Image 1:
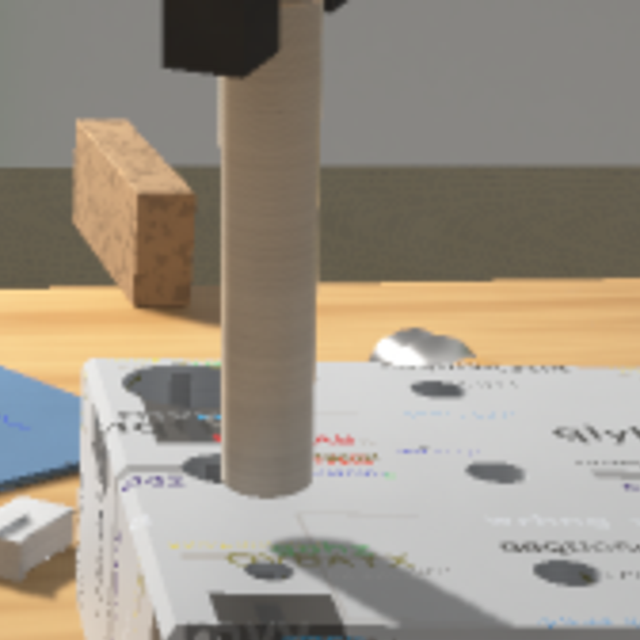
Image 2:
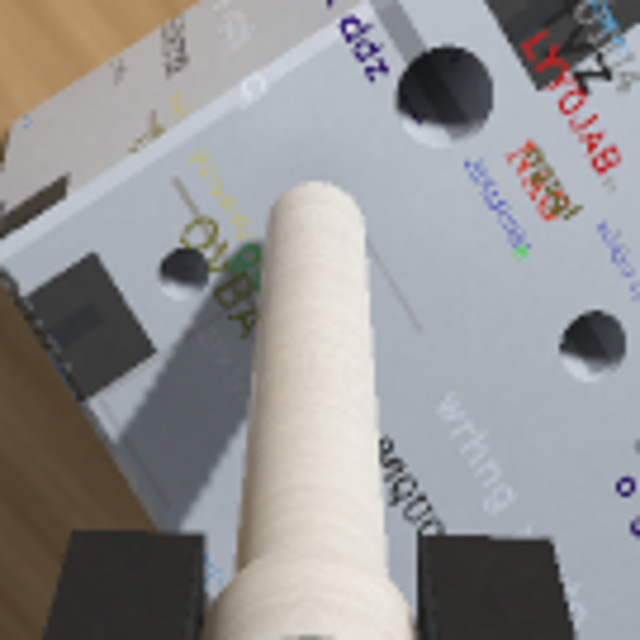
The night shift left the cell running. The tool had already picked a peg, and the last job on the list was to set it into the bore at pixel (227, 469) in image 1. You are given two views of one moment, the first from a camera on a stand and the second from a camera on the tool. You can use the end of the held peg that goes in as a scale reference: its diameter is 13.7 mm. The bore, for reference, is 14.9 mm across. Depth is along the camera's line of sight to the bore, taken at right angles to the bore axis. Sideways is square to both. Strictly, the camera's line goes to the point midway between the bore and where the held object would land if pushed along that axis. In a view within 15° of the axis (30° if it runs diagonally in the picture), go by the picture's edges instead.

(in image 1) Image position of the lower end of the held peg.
(267, 477)
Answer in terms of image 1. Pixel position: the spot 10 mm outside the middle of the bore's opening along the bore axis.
(231, 408)
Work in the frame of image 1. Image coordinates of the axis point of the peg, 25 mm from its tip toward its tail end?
(268, 318)
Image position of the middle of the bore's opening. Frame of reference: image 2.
(445, 97)
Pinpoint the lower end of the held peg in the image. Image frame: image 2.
(314, 232)
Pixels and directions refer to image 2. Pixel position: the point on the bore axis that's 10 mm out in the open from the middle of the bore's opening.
(462, 125)
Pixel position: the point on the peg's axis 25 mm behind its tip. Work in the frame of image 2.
(313, 336)
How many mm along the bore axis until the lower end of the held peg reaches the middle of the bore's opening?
7.4 mm
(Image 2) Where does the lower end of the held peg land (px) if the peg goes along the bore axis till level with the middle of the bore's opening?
(307, 207)
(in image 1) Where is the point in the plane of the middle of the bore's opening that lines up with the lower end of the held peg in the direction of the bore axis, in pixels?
(263, 523)
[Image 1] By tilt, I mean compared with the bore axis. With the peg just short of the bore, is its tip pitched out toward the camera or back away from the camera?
Back away from the camera
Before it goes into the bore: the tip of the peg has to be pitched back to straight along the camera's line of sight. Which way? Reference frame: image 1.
Toward the lens
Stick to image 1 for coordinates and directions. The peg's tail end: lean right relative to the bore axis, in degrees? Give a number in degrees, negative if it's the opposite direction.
-3
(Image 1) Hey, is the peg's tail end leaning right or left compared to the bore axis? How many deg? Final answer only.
3 degrees left
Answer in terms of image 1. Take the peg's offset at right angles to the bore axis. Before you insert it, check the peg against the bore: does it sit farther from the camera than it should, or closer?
Closer
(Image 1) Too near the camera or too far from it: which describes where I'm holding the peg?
Too near the camera.
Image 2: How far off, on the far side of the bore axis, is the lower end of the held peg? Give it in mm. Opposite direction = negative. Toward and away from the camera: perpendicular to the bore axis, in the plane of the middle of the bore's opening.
5.0
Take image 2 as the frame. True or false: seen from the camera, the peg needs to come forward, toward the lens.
True
